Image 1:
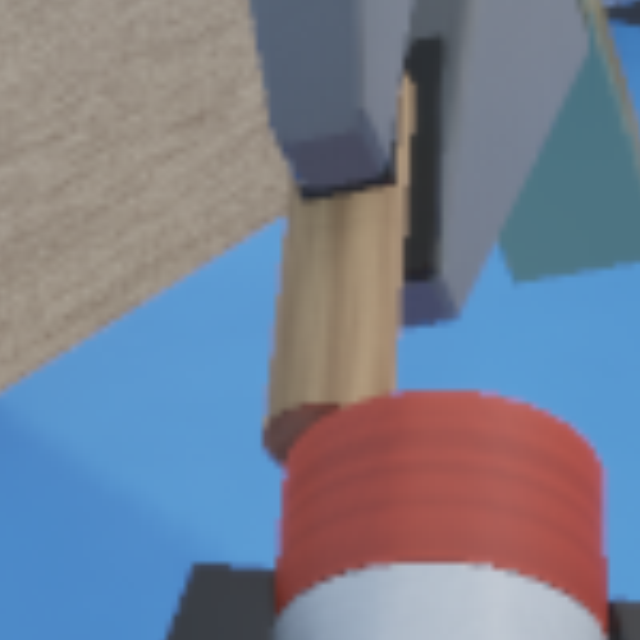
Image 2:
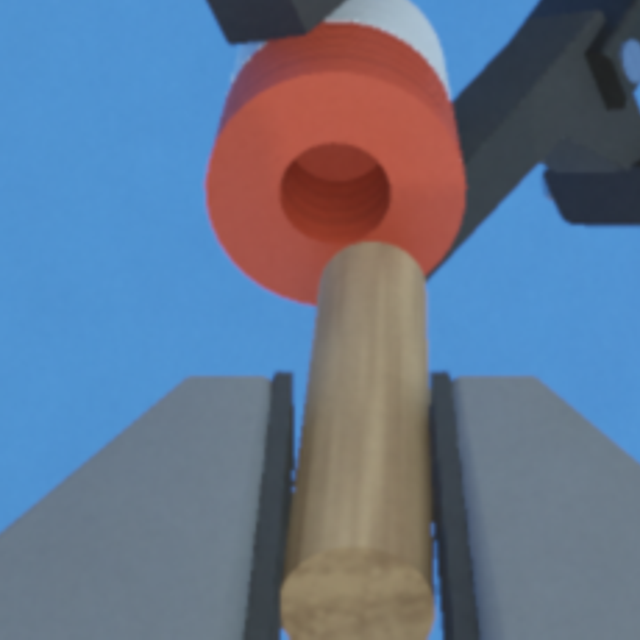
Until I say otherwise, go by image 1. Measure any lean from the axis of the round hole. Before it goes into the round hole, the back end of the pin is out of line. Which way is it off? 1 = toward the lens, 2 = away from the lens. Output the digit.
2
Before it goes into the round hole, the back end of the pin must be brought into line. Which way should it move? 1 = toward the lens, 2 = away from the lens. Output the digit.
1
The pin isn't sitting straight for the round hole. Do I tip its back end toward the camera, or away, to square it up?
Toward
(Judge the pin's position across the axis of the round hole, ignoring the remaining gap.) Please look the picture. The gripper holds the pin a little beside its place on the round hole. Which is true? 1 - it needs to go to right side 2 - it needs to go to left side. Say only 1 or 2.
1
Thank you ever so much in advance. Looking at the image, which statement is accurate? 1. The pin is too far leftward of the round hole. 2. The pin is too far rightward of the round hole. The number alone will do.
1
